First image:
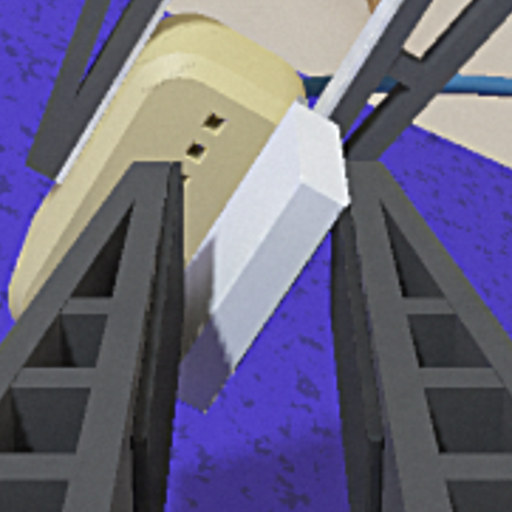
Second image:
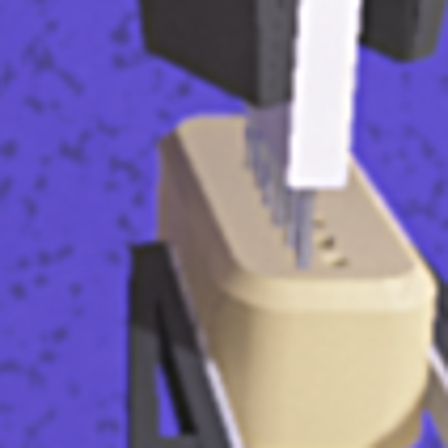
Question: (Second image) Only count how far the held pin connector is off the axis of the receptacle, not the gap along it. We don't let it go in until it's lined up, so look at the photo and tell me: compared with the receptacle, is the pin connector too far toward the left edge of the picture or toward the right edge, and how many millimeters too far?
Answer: Toward the left edge, 3 mm

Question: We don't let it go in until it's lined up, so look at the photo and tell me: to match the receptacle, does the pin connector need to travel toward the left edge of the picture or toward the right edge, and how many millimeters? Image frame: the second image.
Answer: Toward the right edge, 3 mm

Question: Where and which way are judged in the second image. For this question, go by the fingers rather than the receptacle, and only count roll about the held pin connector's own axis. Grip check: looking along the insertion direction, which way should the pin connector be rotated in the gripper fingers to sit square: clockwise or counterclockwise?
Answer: Counterclockwise

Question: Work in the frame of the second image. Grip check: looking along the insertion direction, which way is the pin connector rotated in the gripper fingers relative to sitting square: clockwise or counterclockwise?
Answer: Clockwise

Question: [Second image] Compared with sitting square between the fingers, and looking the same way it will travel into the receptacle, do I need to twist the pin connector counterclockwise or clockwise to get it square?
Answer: counterclockwise

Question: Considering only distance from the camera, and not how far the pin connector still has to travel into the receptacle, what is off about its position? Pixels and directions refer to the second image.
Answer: It is too close to the camera
